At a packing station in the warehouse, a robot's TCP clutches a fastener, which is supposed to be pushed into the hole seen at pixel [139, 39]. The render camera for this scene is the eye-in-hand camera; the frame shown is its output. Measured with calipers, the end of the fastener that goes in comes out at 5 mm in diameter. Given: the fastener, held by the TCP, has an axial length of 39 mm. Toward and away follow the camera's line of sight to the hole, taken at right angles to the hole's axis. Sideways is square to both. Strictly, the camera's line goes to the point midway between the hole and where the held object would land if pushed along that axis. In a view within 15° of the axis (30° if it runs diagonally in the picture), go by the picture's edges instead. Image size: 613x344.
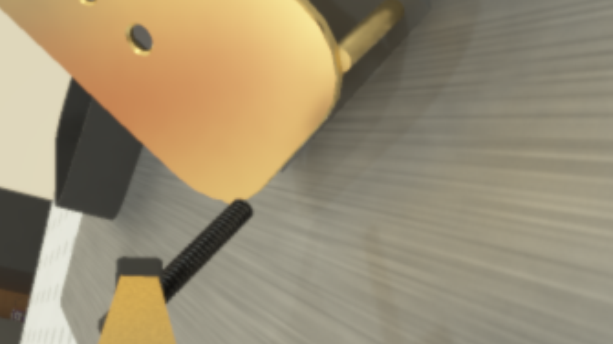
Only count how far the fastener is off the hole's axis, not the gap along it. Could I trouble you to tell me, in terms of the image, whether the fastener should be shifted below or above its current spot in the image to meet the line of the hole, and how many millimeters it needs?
Above, 40 mm
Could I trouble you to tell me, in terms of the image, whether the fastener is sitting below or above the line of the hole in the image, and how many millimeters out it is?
Below, 40 mm
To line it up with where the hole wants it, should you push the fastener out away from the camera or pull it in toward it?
Push out
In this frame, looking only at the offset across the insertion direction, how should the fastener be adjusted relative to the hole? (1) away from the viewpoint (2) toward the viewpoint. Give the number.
1
